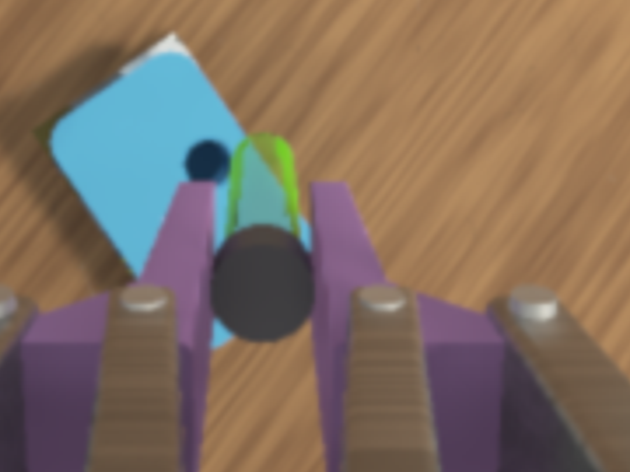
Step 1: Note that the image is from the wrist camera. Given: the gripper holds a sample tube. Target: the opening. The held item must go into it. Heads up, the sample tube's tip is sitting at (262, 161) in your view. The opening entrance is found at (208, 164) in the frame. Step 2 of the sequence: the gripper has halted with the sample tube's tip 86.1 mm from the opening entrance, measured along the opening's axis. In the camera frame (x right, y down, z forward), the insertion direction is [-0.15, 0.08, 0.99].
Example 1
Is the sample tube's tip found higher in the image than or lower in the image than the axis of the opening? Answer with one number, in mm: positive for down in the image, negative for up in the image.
-4.2

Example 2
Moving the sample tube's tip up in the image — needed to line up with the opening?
no

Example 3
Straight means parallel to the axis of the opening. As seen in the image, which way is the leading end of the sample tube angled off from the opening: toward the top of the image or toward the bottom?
top

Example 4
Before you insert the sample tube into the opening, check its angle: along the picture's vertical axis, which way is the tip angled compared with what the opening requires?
Up

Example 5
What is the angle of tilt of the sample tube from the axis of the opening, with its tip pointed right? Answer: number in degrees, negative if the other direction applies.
8.1

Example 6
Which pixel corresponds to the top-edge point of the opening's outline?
(208, 140)

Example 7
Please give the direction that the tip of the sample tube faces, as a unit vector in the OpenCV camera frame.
[0.00, -0.19, 0.98]

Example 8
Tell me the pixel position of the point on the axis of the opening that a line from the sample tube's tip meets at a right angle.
(253, 185)

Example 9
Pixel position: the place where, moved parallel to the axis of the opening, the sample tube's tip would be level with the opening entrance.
(214, 148)
